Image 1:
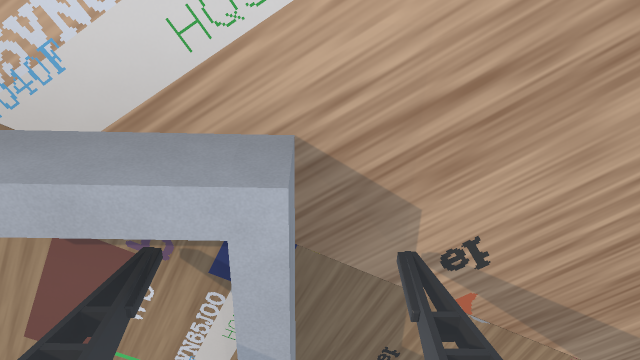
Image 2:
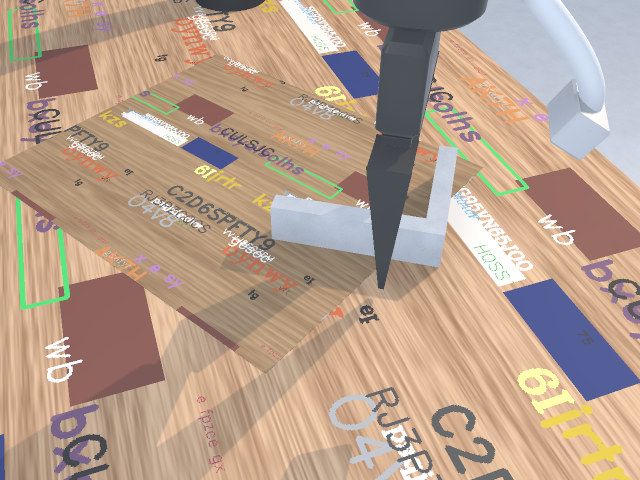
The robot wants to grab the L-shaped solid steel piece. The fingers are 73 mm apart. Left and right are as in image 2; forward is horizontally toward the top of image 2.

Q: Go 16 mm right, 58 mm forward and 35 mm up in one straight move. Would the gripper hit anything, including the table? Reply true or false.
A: true
